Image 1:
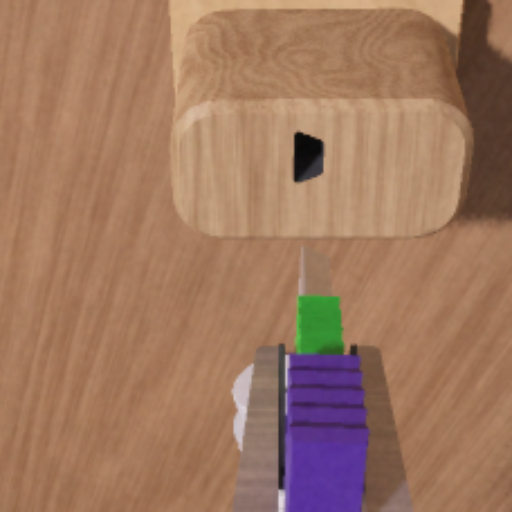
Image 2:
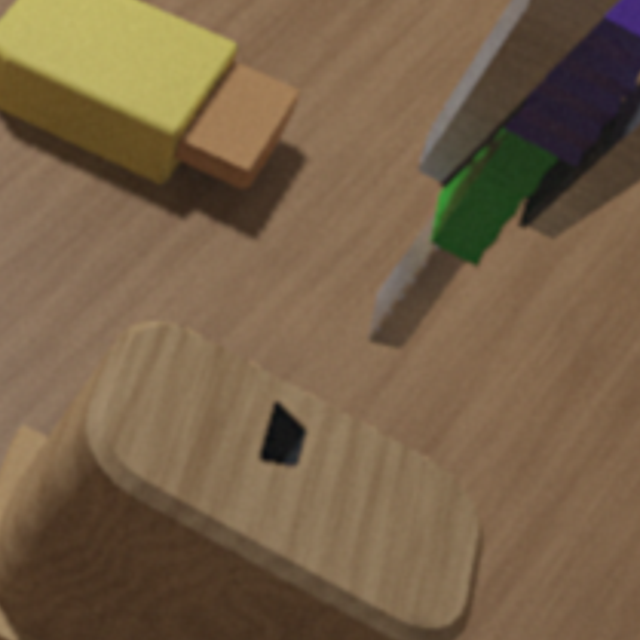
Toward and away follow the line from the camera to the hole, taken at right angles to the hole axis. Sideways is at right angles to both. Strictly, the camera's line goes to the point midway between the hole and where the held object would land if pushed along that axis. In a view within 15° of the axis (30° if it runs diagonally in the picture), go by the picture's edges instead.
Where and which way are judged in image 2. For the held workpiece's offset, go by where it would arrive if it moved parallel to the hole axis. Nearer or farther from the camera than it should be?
nearer
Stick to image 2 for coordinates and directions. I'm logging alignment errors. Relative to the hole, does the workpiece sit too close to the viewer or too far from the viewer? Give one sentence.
It sits too close to the viewer.
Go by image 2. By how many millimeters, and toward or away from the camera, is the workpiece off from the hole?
3 mm toward the camera.
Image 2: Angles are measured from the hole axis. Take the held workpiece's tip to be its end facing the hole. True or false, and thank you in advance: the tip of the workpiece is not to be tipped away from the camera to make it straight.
False
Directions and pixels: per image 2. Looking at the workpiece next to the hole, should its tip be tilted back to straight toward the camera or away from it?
Its tip should be tilted back away from the camera.
